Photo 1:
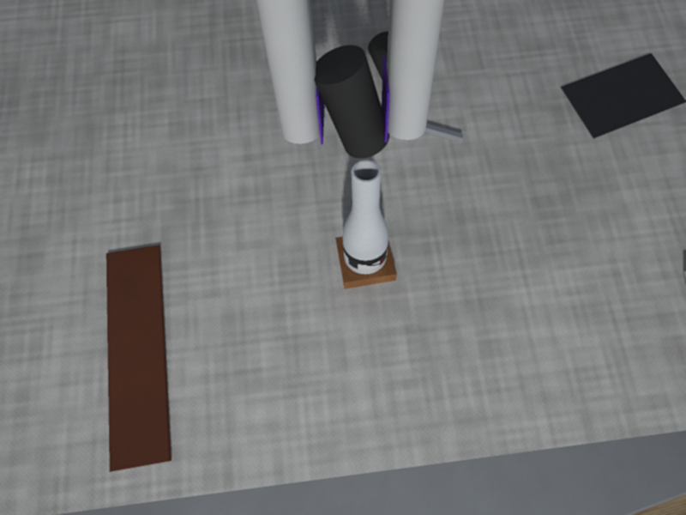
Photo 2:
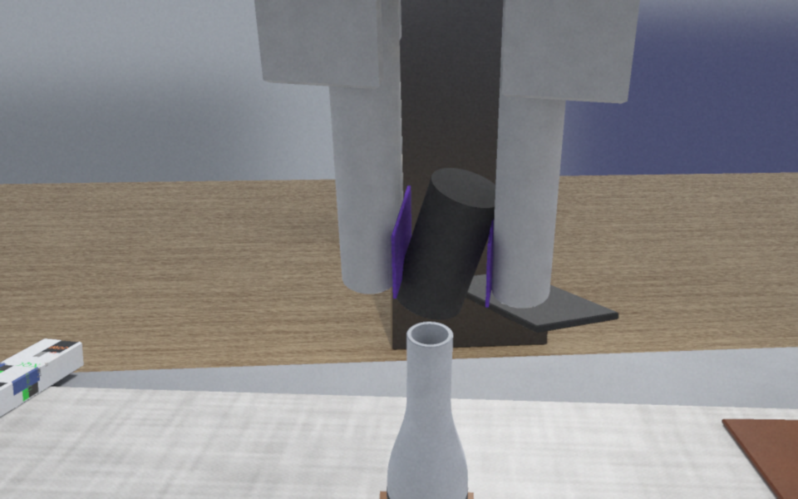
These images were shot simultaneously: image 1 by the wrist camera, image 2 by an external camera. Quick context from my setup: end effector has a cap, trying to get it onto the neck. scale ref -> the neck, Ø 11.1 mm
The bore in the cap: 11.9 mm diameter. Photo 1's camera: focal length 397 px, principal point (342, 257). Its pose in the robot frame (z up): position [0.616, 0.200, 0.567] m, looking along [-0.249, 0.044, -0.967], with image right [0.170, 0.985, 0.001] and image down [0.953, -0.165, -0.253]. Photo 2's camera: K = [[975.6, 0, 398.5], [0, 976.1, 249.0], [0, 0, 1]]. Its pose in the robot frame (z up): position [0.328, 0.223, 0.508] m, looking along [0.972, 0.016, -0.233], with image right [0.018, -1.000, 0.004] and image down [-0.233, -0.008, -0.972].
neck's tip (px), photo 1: (366, 170)
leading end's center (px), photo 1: (366, 140)
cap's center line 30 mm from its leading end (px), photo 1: (338, 65)
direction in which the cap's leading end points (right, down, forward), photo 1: [0.32, 0.47, 0.82]
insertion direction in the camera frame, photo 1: [0.04, 0.50, 0.87]
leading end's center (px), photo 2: (427, 298)
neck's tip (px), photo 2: (429, 334)
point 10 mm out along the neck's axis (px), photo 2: (430, 298)
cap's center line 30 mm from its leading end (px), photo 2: (466, 188)
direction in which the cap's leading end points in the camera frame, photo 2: [-0.27, 0.82, 0.51]
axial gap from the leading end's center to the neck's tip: 12 mm
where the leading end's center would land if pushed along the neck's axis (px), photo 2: (426, 340)
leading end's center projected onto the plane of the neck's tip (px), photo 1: (366, 164)
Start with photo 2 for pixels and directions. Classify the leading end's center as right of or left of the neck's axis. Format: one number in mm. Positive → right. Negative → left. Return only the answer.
-1
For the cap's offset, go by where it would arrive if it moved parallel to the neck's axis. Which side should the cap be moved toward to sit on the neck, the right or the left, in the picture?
right
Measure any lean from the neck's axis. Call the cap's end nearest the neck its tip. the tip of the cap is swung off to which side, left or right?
left
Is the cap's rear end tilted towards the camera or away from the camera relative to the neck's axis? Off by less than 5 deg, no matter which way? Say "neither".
neither
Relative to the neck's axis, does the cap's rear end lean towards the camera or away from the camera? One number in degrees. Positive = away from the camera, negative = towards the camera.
-3
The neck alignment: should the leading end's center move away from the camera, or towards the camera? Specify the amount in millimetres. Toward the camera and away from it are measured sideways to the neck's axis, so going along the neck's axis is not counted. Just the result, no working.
away, 3 mm
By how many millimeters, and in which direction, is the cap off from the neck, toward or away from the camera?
3 mm toward the camera
